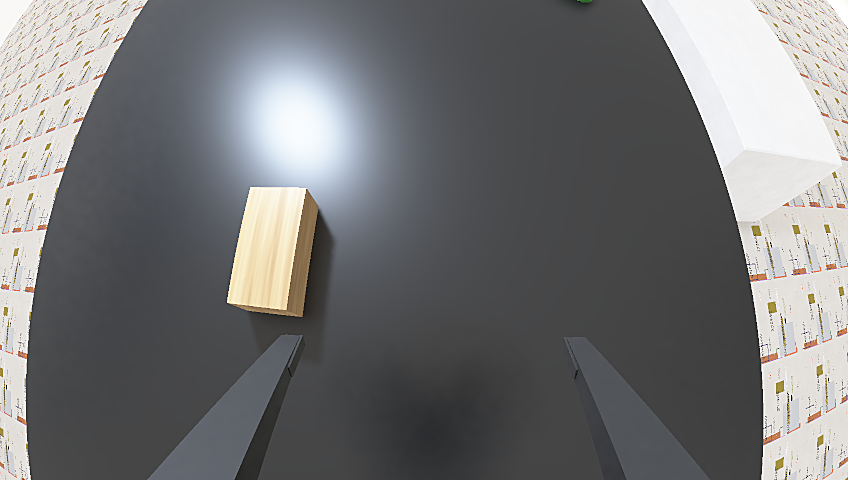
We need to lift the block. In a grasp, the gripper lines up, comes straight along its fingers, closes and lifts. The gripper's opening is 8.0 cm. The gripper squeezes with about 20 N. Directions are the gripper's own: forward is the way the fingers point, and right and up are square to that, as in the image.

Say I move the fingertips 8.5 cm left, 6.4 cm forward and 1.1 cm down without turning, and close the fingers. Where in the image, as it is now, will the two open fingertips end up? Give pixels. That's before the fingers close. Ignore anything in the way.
(195, 264) and (336, 268)

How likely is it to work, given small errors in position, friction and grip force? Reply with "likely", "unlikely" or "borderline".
likely
